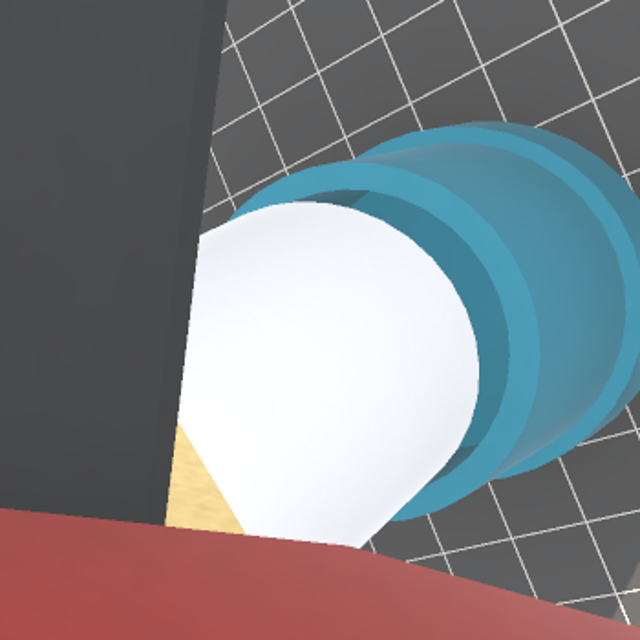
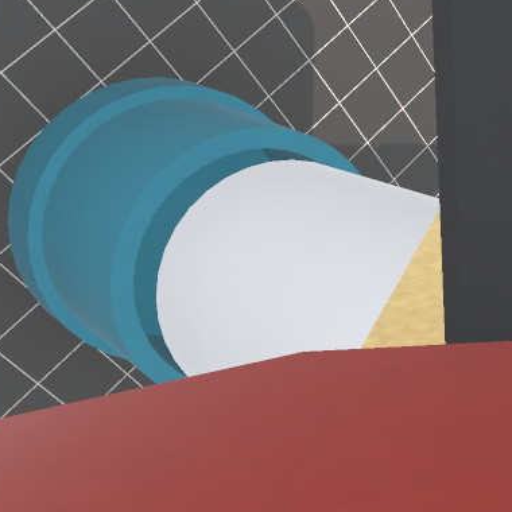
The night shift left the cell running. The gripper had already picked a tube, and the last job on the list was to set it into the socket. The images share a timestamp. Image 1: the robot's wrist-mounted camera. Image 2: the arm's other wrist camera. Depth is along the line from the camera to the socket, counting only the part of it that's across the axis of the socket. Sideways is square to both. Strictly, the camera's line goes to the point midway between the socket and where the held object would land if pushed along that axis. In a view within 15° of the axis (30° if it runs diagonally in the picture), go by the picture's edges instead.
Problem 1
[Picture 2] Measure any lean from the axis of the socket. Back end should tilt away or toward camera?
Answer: away

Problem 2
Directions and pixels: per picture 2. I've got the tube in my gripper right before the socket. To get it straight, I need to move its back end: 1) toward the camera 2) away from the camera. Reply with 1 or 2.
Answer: 2
